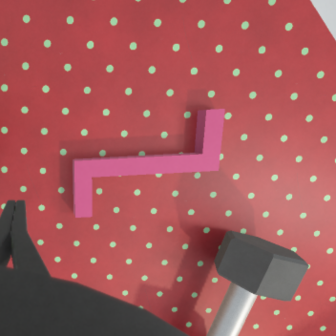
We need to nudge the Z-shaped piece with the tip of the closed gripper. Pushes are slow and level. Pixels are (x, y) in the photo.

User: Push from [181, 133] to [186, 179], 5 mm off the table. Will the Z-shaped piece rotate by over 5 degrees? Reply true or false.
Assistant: true
